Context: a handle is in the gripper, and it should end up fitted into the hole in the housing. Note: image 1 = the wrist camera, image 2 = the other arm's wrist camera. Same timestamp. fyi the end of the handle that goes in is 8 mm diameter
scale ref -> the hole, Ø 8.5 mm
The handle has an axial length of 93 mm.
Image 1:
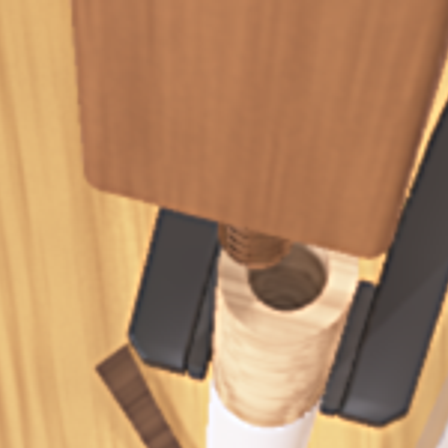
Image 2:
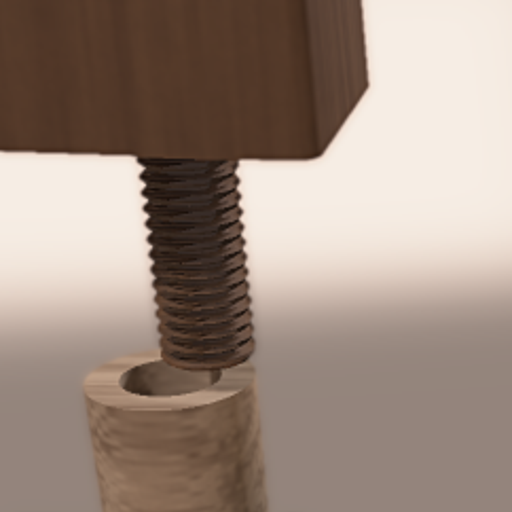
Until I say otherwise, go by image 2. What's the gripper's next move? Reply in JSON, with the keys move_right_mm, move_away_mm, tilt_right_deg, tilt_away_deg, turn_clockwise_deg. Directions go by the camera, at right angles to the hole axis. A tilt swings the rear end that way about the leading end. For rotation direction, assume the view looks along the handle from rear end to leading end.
{"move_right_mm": -3.3, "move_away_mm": 2.3, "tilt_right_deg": 0, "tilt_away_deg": 2, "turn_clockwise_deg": 0}
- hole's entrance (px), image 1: (288, 269)
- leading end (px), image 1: (257, 231)
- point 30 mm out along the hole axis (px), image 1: (332, 30)
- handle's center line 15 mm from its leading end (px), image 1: (270, 117)
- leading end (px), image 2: (208, 353)
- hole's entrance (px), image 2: (170, 377)
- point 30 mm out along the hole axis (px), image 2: (125, 14)
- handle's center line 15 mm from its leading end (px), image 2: (190, 179)
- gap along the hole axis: 2.7 mm
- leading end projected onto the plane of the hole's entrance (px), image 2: (212, 383)
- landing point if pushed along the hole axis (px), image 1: (255, 247)
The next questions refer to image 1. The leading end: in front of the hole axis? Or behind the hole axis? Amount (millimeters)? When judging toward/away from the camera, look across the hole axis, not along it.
1.8 mm behind
